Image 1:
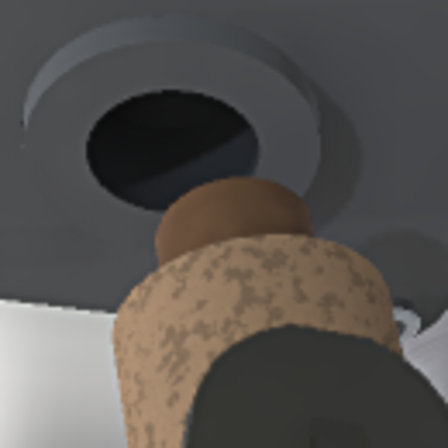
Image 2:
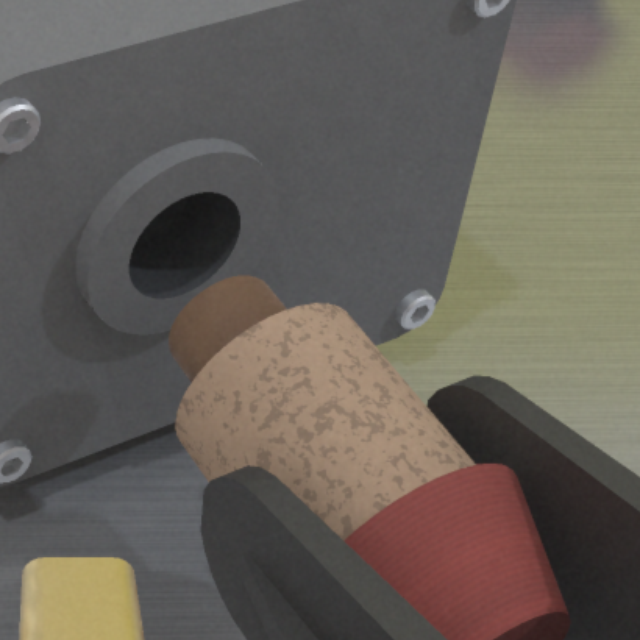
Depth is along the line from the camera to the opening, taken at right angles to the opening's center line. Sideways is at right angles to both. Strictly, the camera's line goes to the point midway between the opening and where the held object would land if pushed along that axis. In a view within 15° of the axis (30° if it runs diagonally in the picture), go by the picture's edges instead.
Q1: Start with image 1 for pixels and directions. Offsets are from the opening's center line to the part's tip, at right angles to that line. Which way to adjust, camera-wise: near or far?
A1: Near.
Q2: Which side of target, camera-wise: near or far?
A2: Far.
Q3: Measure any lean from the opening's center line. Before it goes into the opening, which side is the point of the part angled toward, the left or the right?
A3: It's angled toward the left.
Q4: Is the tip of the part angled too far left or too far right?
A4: Too far left
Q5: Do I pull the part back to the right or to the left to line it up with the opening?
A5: left
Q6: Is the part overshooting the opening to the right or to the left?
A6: right
